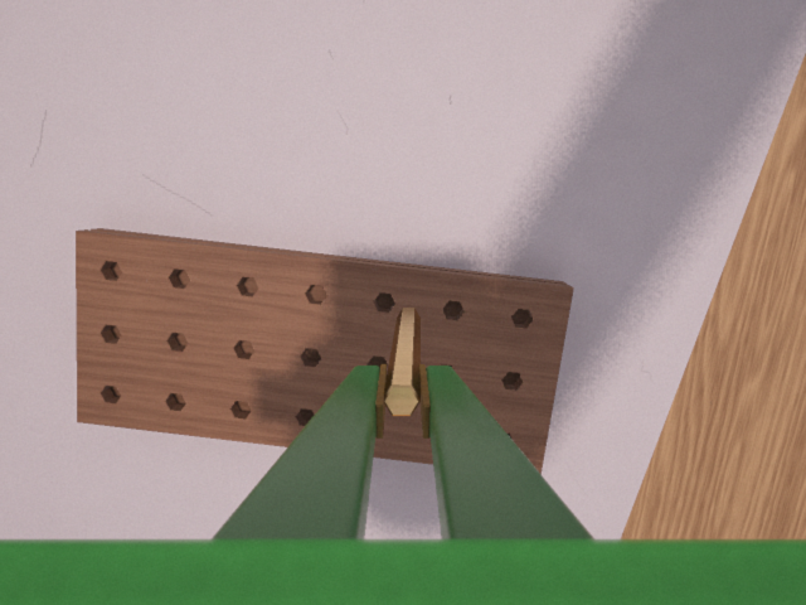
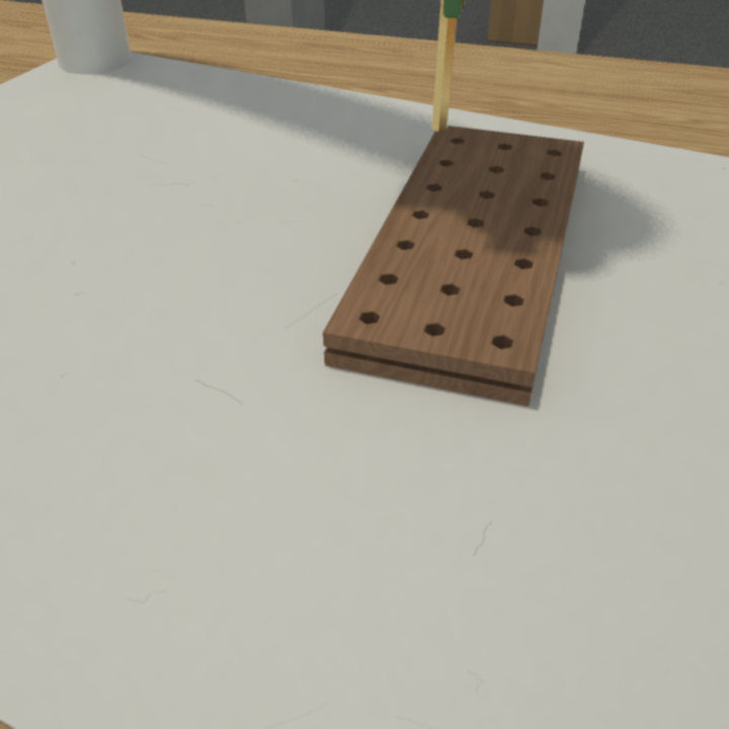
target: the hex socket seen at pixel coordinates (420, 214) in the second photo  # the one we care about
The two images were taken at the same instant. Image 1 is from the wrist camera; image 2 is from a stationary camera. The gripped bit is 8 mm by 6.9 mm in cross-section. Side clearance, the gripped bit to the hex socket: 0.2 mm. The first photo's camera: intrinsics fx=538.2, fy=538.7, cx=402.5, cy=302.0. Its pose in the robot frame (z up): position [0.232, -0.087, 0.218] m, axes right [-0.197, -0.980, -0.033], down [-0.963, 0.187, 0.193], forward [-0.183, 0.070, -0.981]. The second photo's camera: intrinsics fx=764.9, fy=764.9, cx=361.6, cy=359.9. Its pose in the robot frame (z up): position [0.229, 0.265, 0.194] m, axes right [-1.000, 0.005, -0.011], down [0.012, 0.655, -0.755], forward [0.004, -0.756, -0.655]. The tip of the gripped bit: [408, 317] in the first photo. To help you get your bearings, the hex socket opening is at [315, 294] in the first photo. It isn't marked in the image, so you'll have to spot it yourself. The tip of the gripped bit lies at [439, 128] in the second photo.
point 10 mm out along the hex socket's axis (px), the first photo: [310, 299]
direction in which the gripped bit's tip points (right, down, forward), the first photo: [0.03, -0.22, 0.98]
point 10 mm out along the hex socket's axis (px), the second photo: [421, 194]
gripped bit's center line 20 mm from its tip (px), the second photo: [442, 86]
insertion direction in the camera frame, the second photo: [0.01, 0.76, 0.66]
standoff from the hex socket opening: 25.0 mm
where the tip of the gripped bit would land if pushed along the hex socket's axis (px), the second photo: [436, 177]
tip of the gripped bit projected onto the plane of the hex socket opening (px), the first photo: [410, 302]
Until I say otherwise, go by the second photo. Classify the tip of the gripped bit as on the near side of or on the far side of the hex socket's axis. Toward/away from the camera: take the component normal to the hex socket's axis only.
far side
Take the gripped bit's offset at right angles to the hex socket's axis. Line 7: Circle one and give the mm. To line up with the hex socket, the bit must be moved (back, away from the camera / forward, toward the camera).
Forward, toward the camera, 35.7 mm
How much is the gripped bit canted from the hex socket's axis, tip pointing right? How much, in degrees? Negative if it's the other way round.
-1.3
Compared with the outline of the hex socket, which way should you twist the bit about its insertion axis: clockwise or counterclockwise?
Twist it clockwise.
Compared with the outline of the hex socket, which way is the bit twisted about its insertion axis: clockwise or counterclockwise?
It's twisted counterclockwise.
